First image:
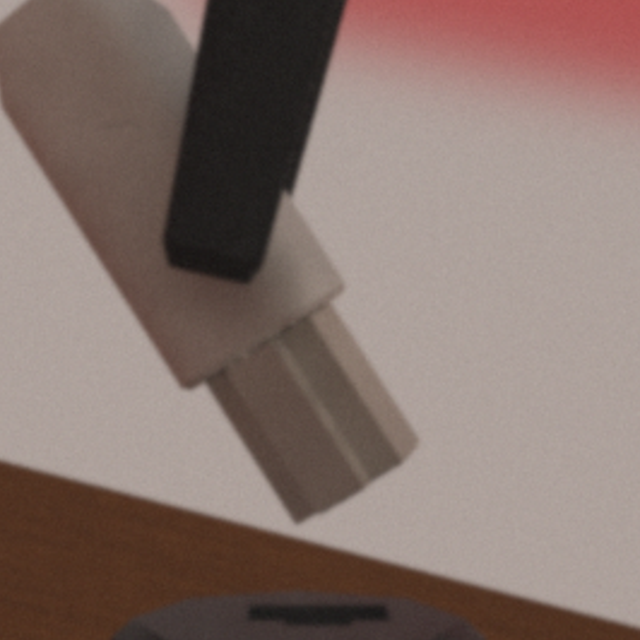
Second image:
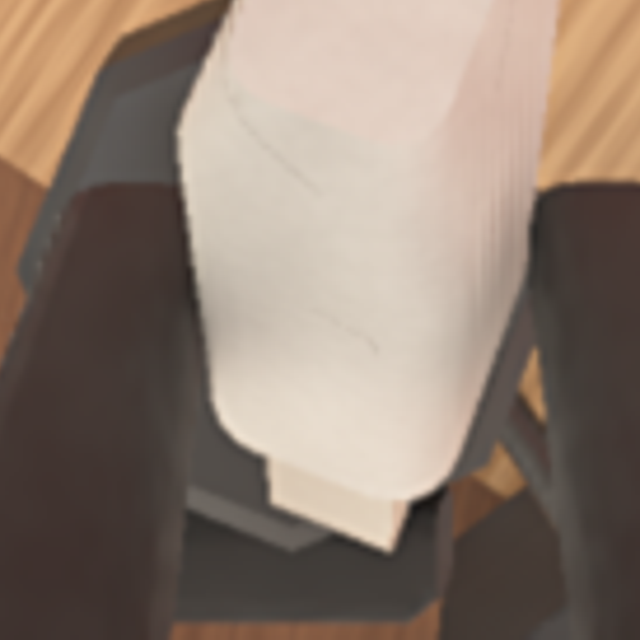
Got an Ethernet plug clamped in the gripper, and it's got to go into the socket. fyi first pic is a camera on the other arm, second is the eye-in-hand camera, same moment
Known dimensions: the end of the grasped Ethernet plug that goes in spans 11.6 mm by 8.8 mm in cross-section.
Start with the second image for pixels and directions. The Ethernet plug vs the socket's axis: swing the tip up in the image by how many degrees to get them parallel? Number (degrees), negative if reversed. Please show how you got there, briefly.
Tip at x=372, y=422
30 mm back along its center line: x=372, y=203
If it were straight, that would be at x=374, y=618
The difference has a component of 385.7 px up in the image
At about 23.78 px/mm, that's 385.7 / 23.78 = 16.2 mm
Its tail end leans asin(16.2 / 30) = 33° that way, so its tip points down in the image
Answer: 33
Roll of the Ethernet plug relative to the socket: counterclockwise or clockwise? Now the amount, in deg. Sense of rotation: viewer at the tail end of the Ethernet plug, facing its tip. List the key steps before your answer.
Across its tip, its midline runs from x=295, y=392 to x=450, y=453
Matched to the socket, that would run from x=288, y=423 to x=455, y=422
So it's rolled about 22° clockwise
Answer: 22° clockwise
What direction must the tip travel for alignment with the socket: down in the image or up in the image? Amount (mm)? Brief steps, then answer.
Tip at x=372, y=422, socket at x=335, y=304
Gap along the axis ≈ 10.9 mm
Pushed straight in, it lands at x=371, y=370
Its miss has a component of 66.3 px down in the image
Scale that way ≈ 17.96 px/mm
Offset = 66.3 / 17.96 = 3.7 mm
Answer: 3.7 mm up
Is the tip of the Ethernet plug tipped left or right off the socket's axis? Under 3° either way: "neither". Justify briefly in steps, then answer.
Tip at x=372, y=422
30 mm back along its center line: x=372, y=203
If it were straight, that would be at x=374, y=618
The difference has a component of 1.1 px left
At about 23.24 px/mm, that's 1.1 / 23.24 = 0.0 mm
Its tail end leans asin(0.0 / 30) = 0° that way
Answer: neither
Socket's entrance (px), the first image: x=317, y=612
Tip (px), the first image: x=359, y=484
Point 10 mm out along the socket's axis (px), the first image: x=317, y=496
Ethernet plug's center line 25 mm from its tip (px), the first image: x=206, y=246
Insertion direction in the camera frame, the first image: [0.00, 1.00, -0.02]
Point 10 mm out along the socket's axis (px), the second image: x=333, y=347
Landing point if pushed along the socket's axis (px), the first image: x=359, y=608
